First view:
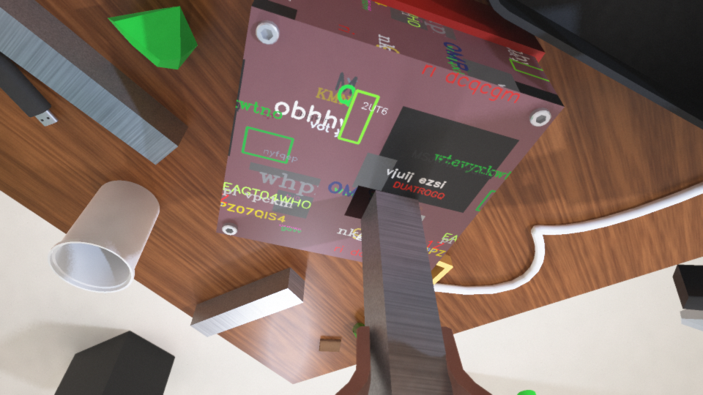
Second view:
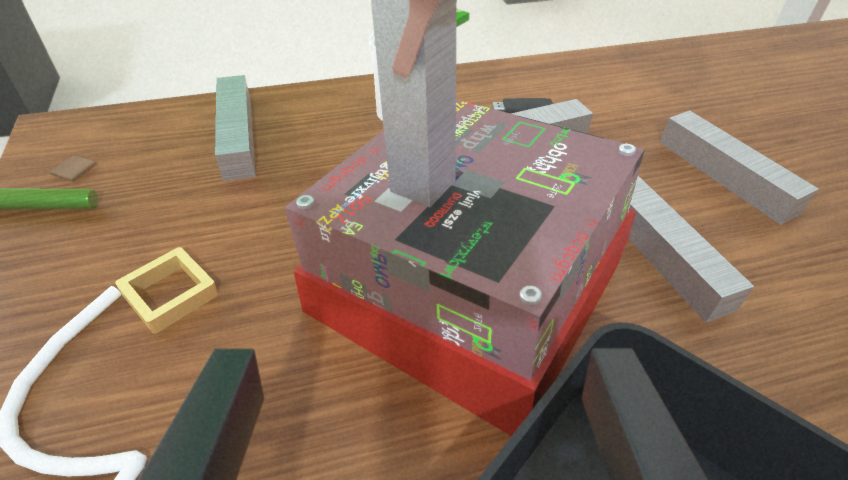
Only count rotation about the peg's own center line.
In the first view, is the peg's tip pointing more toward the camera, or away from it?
Away
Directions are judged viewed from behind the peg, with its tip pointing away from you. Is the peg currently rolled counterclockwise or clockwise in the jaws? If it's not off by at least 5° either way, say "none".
Clockwise
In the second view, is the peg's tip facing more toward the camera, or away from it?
Away
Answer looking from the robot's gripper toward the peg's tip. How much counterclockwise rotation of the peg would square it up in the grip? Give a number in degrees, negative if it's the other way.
19
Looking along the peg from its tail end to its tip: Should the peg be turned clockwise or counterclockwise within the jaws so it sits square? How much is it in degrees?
Counterclockwise, 19°
